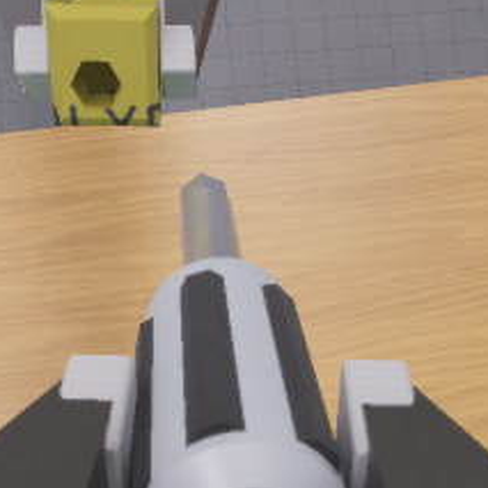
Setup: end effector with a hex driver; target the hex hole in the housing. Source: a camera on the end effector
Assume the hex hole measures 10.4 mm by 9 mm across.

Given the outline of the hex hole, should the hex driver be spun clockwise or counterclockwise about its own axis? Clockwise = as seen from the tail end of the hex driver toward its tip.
counterclockwise
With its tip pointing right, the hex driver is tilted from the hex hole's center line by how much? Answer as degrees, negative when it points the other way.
-2
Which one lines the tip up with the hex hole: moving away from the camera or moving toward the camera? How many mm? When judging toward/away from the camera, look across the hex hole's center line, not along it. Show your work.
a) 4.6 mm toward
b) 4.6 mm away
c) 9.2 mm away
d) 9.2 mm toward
Tip at x=204, y=197, hex hole at x=96, y=85
Gap along the axis ≈ 25.6 mm
Pushed straight in, it lands at x=204, y=155
Its miss has a component of 45.7 px away from the camera
Scale that way ≈ 4.97 px/mm
Offset = 45.7 / 4.97 = 9.2 mm
So: d
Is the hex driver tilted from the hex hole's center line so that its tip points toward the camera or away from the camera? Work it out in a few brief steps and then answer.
Tip at x=204, y=197
50 mm back along its center line: x=216, y=296
If it were straight, that would be at x=204, y=312
The difference has a component of 18.3 px toward the camera
At about 6.28 px/mm, that's 18.3 / 6.28 = 2.9 mm
Its tail end leans asin(2.9 / 50) = 3° that way, so its tip points away from the camera
So: away
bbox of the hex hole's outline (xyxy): [71, 61, 121, 108]
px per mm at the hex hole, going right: 5.1
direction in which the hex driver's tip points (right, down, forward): [-0.09, -0.54, 0.84]
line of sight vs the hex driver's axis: 16°
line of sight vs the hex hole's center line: 15°
